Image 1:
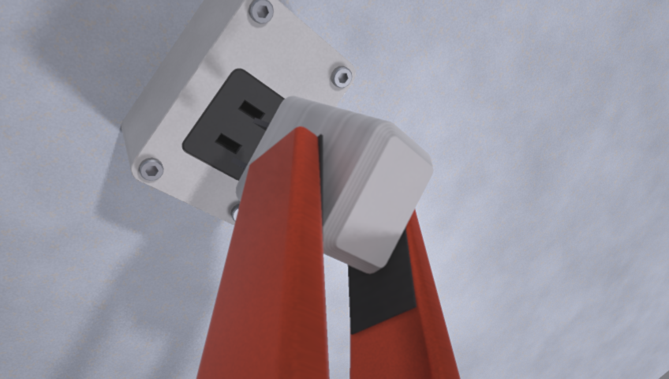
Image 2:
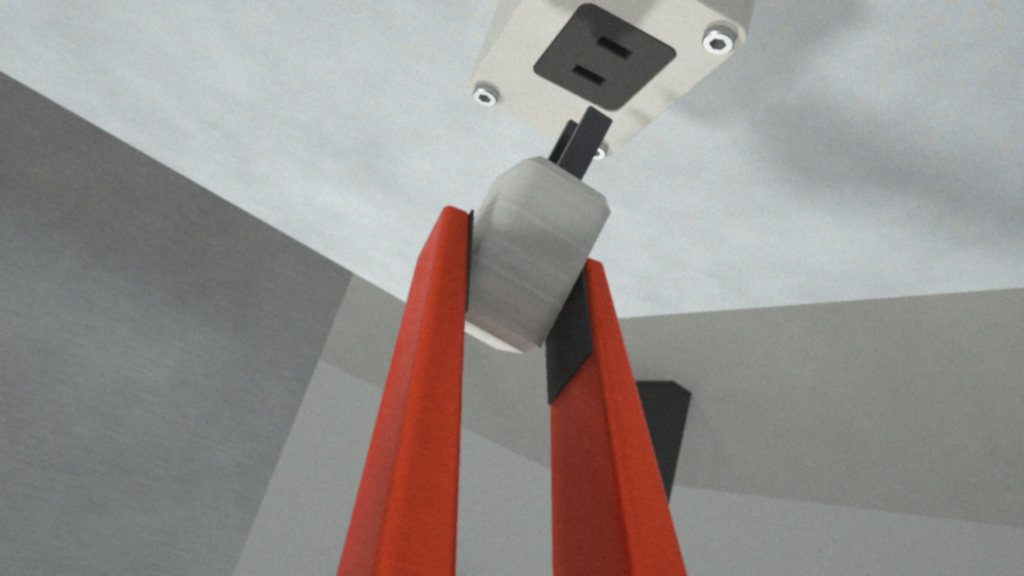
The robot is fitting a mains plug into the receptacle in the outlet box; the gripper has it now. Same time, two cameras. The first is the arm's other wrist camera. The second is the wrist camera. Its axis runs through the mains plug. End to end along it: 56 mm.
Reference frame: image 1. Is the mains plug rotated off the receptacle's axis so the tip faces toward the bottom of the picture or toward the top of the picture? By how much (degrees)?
Down, 6°
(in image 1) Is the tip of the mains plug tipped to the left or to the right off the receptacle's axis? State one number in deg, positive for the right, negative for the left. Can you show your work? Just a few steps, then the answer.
Tip at [250, 144]
50 mm back along its center line: [369, 196]
If it were straight, that would be at [319, 236]
The difference has a component of 55.6 px to the right
At about 4.41 px/mm, that's 55.6 / 4.41 = 12.6 mm
Its back end leans asin(12.6 / 50) = 15° that way, so its tip points to the left
Answer: -15
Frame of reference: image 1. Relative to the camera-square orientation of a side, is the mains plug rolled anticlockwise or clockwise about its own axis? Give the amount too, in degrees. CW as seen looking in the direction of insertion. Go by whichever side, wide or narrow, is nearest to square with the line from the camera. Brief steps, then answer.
Across its tip, its midline runs from [238, 166] to [262, 122]
Square to the camera, that would run from [240, 166] to [260, 121]
So it's rolled about 6° clockwise
Answer: Clockwise, 6°
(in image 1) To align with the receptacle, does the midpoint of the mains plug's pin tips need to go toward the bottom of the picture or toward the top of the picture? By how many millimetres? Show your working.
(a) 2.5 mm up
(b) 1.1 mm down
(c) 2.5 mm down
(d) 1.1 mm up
Tip at [250, 144], receptacle at [240, 127]
Gap along the axis ≈ 15.8 mm
Pushed straight in, it lands at [236, 125]
Its miss has a component of 3.3 px toward the top of the picture
Scale that way ≈ 2.99 px/mm
Offset = 3.3 / 2.99 = 1.1 mm
Answer: b
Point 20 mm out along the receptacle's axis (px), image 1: [259, 152]
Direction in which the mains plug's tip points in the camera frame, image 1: [-0.63, -0.29, 0.72]
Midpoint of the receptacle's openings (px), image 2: [601, 62]
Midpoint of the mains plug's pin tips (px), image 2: [590, 119]
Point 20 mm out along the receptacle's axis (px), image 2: [580, 131]
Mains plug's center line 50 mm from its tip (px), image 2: [488, 310]
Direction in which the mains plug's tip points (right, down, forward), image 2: [0.46, -0.87, 0.16]
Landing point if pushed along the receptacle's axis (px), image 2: [606, 65]
